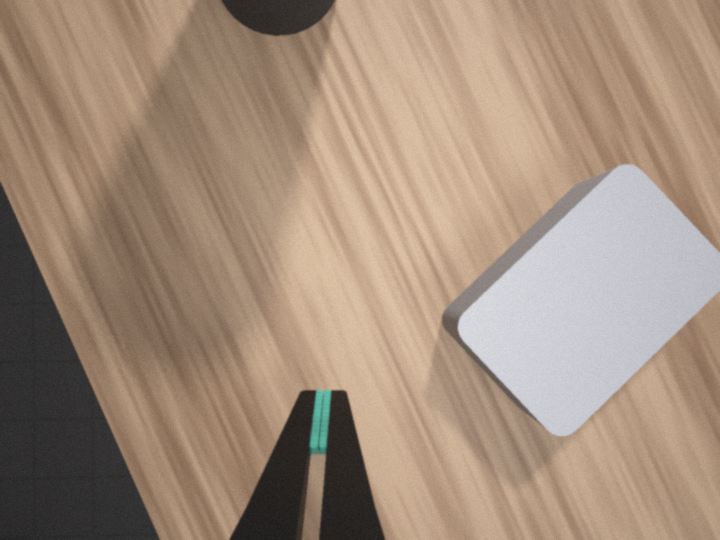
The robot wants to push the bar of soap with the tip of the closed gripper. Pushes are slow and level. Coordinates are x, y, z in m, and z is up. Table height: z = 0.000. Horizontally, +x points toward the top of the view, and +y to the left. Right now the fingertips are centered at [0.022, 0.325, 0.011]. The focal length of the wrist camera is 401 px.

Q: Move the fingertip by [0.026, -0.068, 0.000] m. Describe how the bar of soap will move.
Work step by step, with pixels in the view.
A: The push goes from [324, 393] to [518, 318].
In the view, it goes mostly right.
The center of mass is at [574, 297].
The push's line passes through the center of mass.
Pushing right, through the center of mass, slides it with almost no turn.
Answer: It slides along with almost no turn.

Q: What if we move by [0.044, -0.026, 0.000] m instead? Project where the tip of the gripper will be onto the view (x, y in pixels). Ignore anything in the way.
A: [400, 266]

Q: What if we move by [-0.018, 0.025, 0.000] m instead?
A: [249, 446]
